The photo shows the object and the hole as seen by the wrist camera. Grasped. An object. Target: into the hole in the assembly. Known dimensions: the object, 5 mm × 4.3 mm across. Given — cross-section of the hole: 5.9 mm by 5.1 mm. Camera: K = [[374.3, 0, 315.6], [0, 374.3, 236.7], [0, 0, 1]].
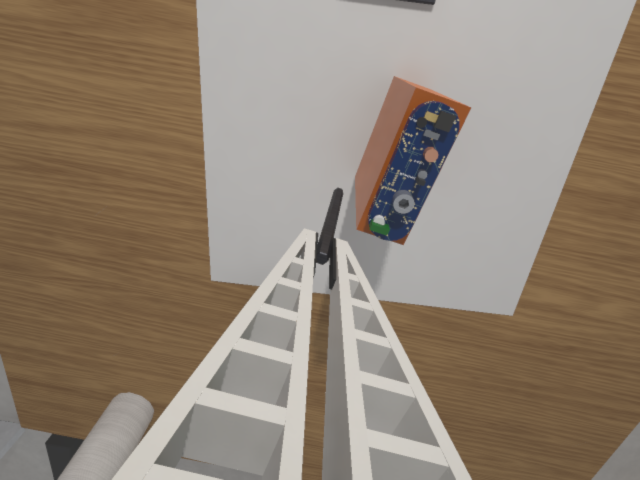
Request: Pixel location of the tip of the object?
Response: [338, 191]

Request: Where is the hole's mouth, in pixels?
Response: [403, 204]

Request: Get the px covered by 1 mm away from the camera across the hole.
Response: 1.8

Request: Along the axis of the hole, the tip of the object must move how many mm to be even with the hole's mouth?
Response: 12.5 mm

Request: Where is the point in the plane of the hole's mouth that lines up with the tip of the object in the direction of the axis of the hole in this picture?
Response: [339, 183]

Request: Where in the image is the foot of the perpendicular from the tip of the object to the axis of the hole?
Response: [407, 213]

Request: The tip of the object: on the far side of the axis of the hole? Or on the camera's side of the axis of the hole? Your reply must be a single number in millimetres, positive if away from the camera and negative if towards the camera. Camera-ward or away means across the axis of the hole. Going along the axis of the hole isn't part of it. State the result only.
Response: -16.5

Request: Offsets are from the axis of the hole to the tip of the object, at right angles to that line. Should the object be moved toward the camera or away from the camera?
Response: away from the camera

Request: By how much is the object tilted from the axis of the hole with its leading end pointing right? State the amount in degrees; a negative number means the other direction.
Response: 3

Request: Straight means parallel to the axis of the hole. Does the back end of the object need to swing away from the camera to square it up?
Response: Yes
